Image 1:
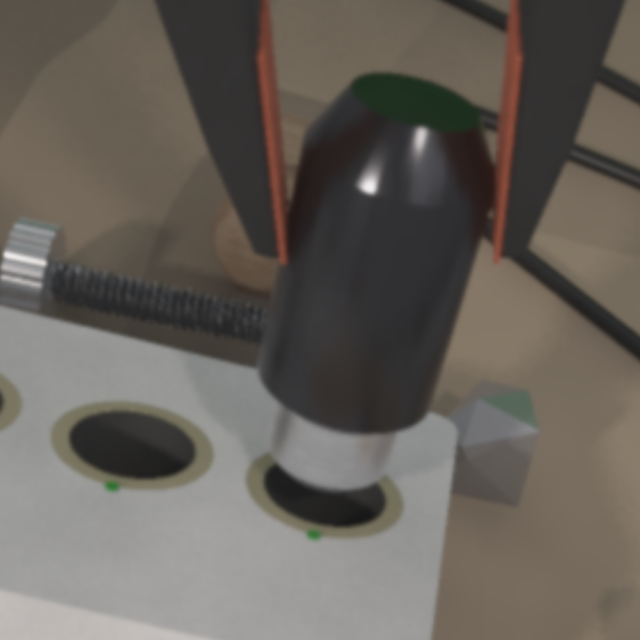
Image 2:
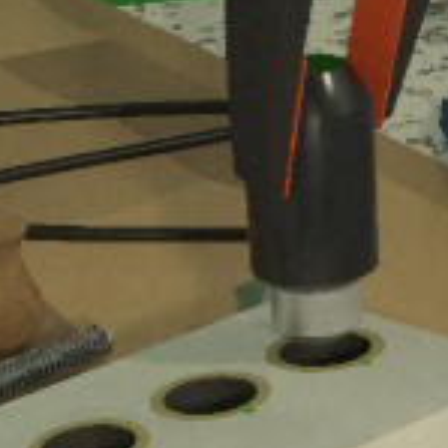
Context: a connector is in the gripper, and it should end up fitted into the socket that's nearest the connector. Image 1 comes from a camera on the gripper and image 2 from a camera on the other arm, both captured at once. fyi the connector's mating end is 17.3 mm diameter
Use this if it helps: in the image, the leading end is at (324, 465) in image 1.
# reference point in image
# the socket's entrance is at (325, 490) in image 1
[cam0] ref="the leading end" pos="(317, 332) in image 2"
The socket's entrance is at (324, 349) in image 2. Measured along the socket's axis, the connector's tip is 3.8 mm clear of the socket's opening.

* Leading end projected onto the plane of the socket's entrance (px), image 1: (319, 487)
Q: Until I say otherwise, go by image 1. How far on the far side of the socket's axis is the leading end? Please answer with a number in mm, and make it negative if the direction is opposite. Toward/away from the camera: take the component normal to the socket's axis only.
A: 0.5
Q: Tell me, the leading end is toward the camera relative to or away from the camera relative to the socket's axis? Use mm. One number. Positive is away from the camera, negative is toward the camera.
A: 0.5
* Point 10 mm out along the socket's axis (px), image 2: (319, 301)
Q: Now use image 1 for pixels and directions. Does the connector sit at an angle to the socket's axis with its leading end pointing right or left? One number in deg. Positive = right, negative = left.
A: -1.3
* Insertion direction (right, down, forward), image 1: [-0.22, 0.75, 0.62]
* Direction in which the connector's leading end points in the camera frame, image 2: [0.14, 0.91, 0.40]
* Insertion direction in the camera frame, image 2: [0.18, 0.91, 0.37]
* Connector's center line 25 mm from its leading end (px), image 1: (363, 310)
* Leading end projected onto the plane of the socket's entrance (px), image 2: (319, 350)
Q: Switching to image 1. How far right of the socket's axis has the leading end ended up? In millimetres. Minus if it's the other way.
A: -0.9
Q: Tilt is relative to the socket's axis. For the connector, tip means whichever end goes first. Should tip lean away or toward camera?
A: toward
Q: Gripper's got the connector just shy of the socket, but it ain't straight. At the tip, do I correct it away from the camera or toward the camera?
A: Toward
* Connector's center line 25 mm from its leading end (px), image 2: (311, 209)
